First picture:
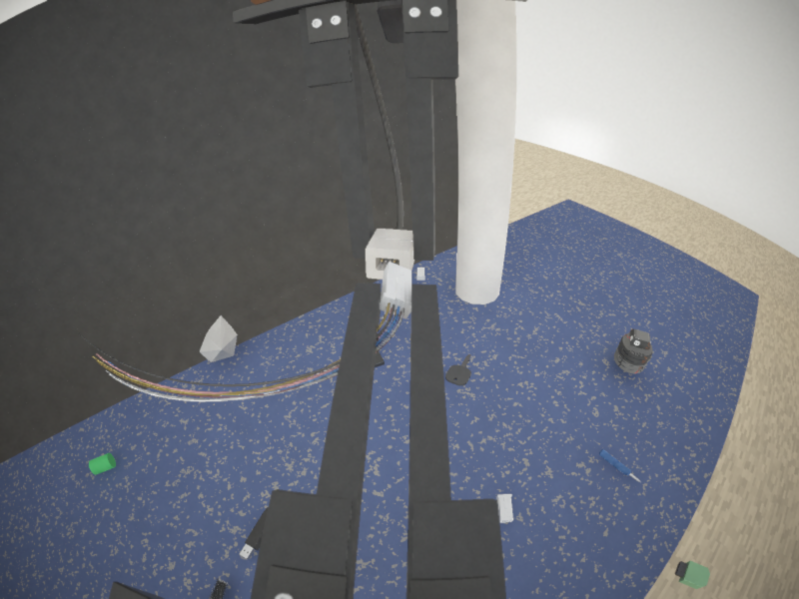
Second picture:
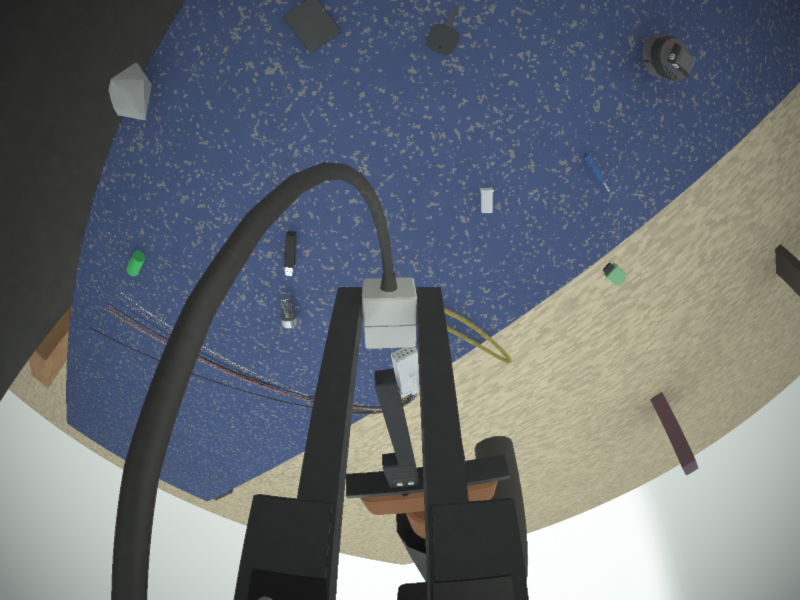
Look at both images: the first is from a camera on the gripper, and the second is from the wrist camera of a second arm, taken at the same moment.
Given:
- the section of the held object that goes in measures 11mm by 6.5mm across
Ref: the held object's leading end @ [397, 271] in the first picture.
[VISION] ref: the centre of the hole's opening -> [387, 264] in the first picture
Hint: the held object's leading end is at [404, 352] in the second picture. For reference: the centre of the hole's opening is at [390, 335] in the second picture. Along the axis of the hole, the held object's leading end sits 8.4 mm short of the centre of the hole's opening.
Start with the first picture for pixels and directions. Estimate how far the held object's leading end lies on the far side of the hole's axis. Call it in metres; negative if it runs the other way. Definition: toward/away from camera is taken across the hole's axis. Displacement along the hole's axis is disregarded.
-0.0036
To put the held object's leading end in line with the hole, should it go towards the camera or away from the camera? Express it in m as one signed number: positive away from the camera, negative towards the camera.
0.0036
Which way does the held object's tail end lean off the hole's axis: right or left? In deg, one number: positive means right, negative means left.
8
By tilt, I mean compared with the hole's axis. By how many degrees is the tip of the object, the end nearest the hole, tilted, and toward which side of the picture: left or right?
8° to the left
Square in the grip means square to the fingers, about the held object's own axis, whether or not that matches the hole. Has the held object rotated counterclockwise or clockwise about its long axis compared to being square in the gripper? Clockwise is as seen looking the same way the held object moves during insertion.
Clockwise
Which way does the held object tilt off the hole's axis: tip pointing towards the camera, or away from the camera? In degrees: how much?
Towards, 2°
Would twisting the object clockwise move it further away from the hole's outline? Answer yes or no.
Yes
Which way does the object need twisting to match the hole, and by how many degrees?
Counterclockwise, 24°
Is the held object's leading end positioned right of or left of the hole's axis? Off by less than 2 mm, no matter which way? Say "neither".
Right
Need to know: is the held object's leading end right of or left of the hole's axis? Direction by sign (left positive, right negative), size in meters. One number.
-0.0053
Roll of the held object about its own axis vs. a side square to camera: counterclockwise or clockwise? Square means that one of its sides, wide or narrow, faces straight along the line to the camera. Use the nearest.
Clockwise
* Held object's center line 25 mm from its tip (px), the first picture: [395, 307]
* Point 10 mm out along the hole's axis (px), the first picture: [383, 275]
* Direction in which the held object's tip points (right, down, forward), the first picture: [0.03, -0.62, 0.78]
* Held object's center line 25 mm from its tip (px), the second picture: [410, 387]
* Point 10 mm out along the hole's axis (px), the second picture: [390, 352]
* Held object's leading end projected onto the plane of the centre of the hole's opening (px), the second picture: [404, 337]
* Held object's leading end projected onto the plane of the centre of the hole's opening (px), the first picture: [400, 262]
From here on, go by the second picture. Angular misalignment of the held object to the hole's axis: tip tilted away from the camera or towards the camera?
Towards
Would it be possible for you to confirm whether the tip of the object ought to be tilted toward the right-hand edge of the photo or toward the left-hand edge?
It ought to be tilted toward the right-hand edge.
